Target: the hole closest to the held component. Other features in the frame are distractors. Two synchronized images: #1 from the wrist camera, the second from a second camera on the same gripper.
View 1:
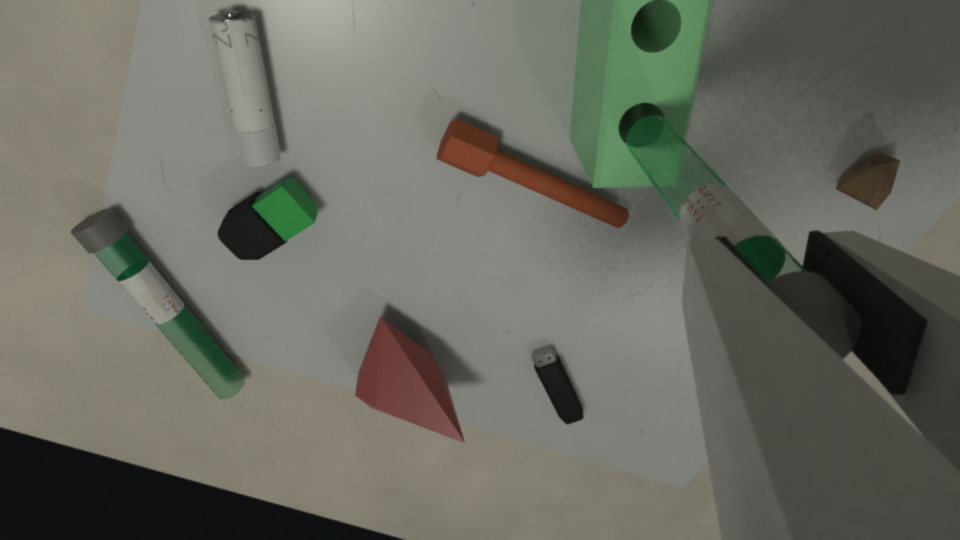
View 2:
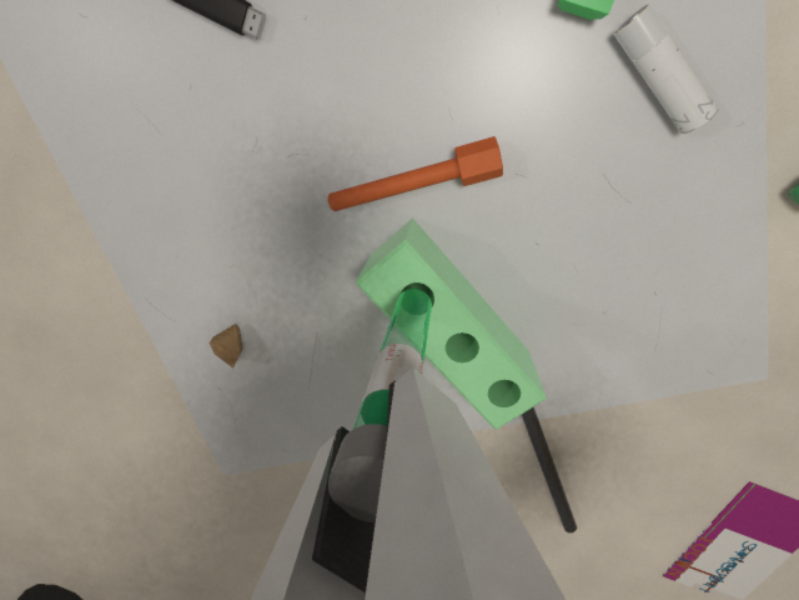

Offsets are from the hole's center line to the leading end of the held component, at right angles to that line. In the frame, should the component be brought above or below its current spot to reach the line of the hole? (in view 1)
Above
